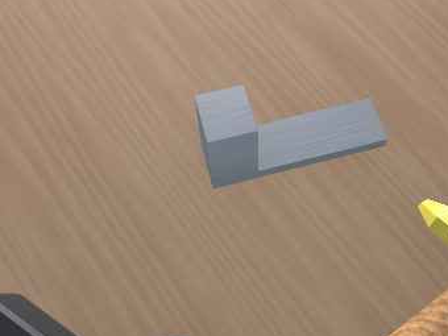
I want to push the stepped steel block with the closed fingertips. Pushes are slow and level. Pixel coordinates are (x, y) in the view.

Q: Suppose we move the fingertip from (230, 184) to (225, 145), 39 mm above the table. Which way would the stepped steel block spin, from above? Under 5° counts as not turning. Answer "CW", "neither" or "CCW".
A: CW
